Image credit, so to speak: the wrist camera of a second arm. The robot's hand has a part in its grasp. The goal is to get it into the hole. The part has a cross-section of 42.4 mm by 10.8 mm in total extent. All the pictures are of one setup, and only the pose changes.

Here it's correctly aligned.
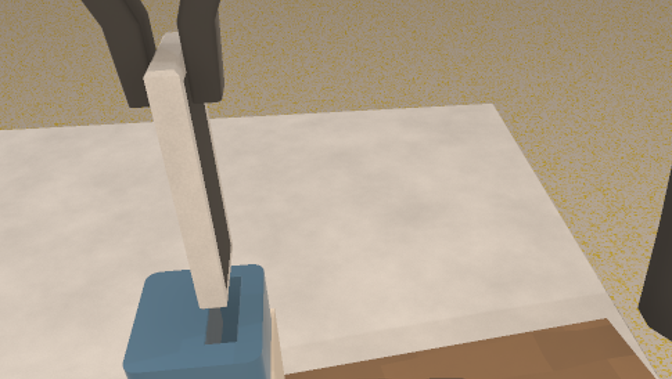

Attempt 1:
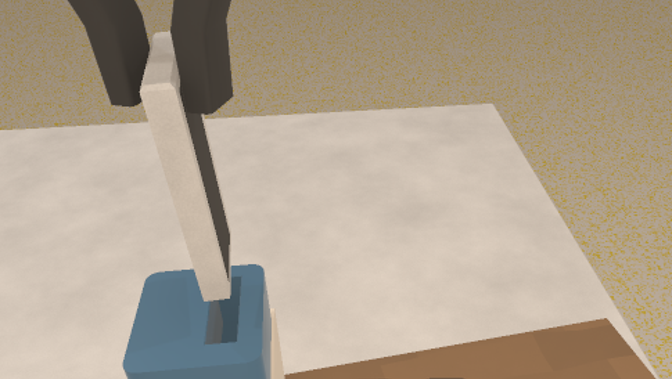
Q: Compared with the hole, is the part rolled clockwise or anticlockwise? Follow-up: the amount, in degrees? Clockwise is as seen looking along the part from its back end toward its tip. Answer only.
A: Anticlockwise, 2°
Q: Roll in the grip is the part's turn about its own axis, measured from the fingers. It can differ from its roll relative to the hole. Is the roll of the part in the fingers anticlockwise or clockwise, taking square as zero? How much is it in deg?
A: Anticlockwise, 24°
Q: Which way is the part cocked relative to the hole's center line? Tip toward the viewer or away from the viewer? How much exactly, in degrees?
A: Away, 6°
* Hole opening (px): [224, 307]
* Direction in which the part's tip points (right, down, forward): [0.04, 0.71, 0.70]
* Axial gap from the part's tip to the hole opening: 16.3 mm

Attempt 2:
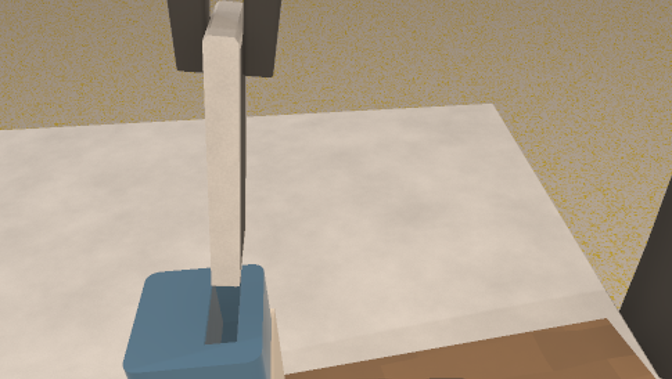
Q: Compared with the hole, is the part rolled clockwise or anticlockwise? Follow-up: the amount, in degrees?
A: Clockwise, 1°
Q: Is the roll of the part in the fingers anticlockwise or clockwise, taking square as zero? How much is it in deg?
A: Clockwise, 1°
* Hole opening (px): [224, 307]
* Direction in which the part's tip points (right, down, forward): [-0.11, 0.79, 0.61]
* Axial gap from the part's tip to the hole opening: 26.6 mm

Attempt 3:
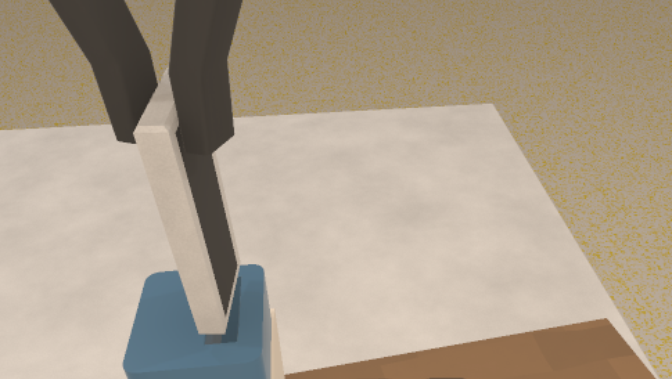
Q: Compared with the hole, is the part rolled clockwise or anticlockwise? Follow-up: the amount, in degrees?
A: Clockwise, 7°
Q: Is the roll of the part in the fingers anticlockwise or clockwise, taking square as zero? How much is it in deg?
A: Anticlockwise, 20°
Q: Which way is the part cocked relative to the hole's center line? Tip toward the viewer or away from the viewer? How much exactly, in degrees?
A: Away, 6°
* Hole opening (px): [224, 307]
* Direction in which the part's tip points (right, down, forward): [0.04, 0.72, 0.70]
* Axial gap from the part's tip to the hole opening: 7.3 mm
